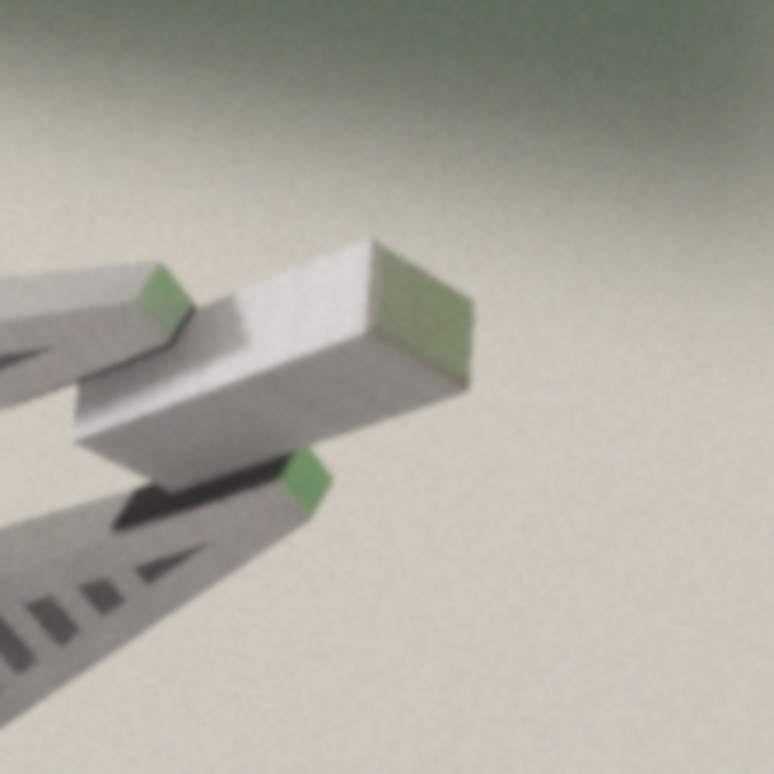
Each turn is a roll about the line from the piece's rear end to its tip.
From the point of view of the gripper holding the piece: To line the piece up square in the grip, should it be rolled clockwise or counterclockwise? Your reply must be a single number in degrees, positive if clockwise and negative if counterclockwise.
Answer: -26

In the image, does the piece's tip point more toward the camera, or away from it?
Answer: toward

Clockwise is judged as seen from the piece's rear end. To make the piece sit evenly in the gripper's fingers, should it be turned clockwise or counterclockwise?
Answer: counterclockwise
